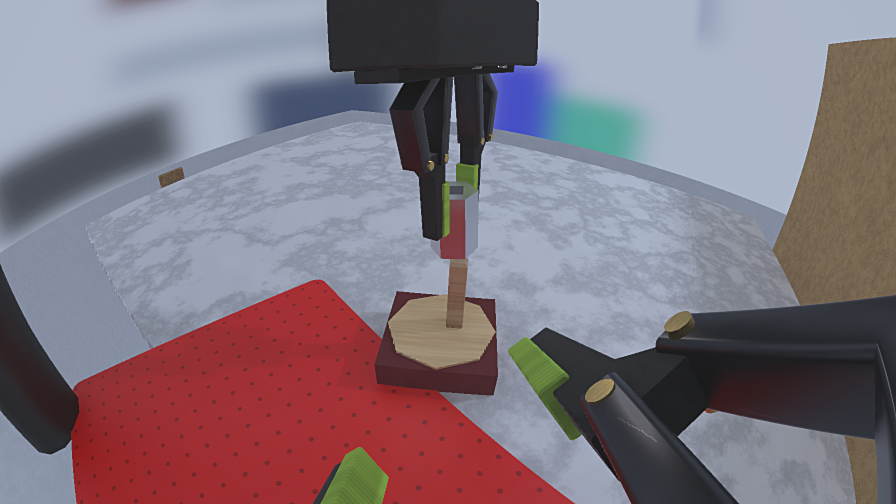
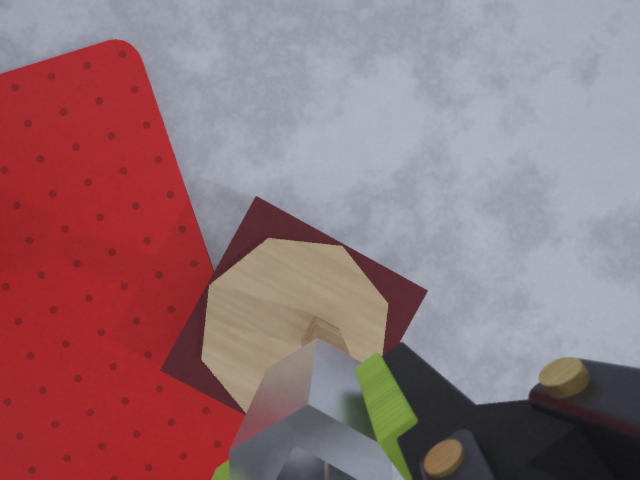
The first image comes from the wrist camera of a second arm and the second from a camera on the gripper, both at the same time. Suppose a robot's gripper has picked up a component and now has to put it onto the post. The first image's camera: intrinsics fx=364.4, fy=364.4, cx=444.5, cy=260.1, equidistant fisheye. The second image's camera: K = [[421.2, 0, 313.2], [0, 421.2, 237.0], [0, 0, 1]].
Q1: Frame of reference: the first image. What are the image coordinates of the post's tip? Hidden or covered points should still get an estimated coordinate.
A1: [459, 259]
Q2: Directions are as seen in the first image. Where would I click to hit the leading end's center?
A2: [454, 247]
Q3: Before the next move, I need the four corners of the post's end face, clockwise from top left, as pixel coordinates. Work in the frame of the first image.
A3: [452, 255], [467, 256], [466, 264], [451, 263]
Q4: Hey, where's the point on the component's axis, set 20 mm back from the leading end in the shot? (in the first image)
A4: [453, 221]
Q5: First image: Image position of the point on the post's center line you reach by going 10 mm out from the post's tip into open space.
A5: [460, 247]
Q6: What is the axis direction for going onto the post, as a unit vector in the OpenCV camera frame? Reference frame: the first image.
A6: [-0.04, 0.84, 0.54]
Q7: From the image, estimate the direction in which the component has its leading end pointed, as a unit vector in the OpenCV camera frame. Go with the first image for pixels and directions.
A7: [0.03, 0.82, 0.57]
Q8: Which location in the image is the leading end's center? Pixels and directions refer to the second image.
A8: [319, 396]
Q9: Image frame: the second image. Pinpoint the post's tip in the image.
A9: [331, 384]
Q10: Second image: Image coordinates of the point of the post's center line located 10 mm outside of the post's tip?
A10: [334, 398]
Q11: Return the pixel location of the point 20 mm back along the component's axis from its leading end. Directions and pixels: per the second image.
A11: [316, 433]
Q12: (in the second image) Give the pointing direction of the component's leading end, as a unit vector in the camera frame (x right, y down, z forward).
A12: [0.05, -0.03, 1.00]
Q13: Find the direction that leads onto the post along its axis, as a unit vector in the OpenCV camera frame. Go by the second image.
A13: [-0.04, -0.02, 1.00]
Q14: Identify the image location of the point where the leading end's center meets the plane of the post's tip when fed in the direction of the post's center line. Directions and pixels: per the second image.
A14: [317, 382]
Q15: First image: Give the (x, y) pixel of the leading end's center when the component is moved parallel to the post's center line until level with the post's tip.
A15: [453, 260]
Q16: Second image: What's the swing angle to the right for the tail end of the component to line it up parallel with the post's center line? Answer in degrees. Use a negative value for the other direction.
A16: +4.9
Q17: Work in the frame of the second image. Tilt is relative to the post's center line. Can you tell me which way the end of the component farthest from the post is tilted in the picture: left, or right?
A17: Left
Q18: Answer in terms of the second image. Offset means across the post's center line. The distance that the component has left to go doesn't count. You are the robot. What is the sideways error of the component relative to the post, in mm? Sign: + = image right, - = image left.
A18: -3.9 mm
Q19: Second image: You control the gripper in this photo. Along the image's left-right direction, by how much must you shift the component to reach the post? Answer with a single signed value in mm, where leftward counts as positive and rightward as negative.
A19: -3.9 mm
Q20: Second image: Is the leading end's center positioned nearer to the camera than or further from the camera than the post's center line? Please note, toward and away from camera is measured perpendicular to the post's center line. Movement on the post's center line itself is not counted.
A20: Nearer
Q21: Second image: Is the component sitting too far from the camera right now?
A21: No
